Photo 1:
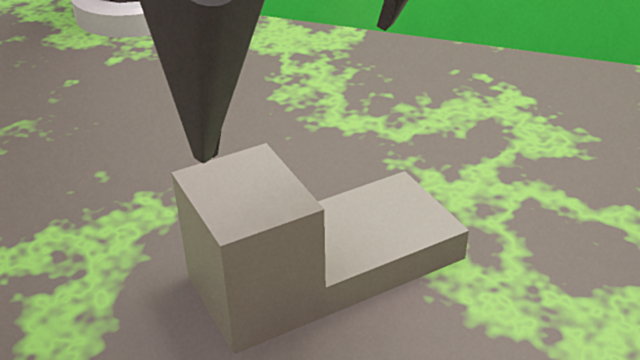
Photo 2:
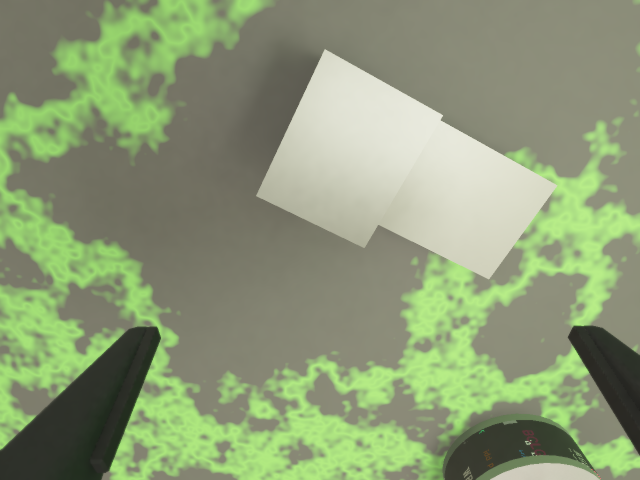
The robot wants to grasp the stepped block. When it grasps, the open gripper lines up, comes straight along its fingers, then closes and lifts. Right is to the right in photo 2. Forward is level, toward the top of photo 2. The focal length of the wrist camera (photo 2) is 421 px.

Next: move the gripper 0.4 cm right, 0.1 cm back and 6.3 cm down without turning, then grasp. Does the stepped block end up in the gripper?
No
